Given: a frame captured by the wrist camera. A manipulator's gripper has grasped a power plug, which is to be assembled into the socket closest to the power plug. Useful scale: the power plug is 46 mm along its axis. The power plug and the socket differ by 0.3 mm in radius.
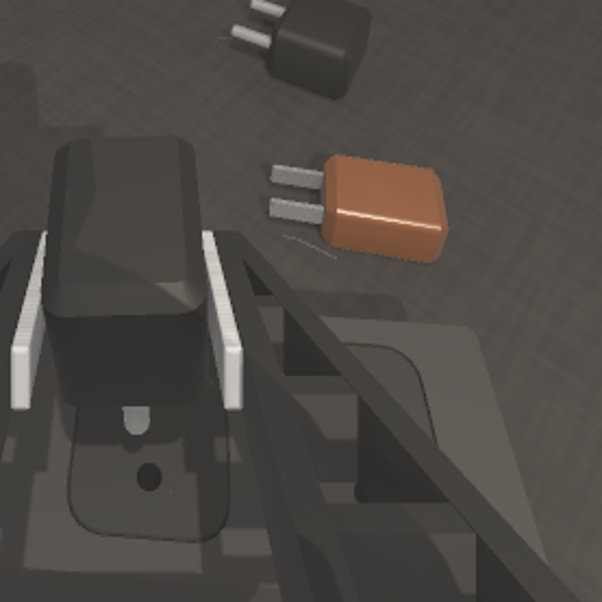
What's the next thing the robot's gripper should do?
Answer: Swing the power plug's tail end 3.0 degrees right, pivoting on its tip. Roll it 4.0 degrees clockwise, as seen from its tail end. Shift the power plug 3.1 mm right and 1.4 mm farther from the camera. Then guide it straight in.
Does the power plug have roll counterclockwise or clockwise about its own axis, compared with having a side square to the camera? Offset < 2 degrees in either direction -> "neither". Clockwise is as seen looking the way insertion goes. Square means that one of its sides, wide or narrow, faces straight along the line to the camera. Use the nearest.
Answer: clockwise
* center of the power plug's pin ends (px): (136,367)
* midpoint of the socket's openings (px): (151,423)
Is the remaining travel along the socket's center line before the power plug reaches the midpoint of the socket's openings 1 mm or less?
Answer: no
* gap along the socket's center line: 23.0 mm
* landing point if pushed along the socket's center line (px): (136,430)
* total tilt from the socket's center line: 3.0 degrees
